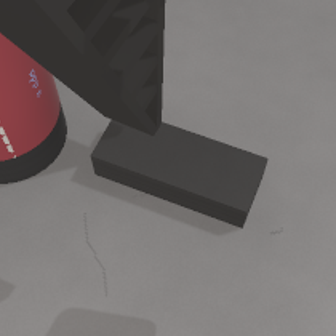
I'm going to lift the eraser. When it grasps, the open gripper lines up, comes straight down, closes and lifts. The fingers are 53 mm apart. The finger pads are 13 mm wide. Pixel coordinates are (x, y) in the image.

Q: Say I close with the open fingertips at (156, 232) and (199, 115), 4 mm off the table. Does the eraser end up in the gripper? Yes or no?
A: Yes
